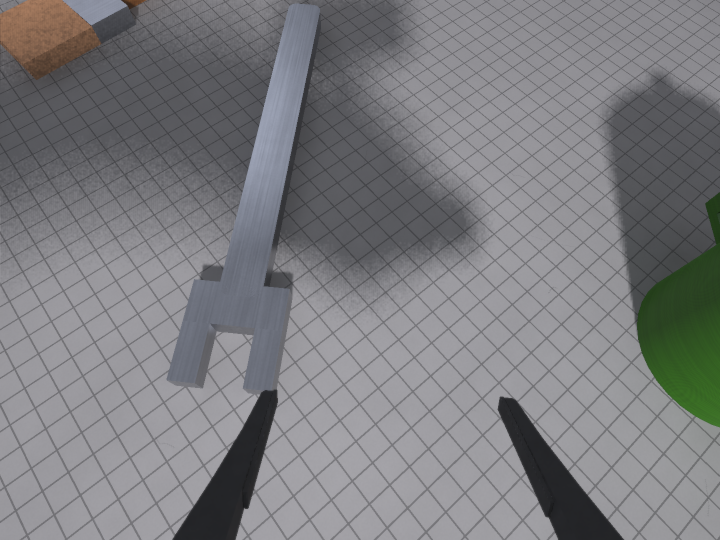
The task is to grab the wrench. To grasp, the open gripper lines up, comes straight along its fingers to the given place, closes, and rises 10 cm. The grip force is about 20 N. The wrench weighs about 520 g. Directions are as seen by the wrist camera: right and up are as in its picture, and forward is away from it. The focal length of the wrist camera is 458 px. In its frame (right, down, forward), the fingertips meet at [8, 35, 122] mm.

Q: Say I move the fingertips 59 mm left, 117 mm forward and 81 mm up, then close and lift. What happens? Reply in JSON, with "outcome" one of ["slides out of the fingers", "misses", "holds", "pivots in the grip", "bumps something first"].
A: {"outcome": "holds"}
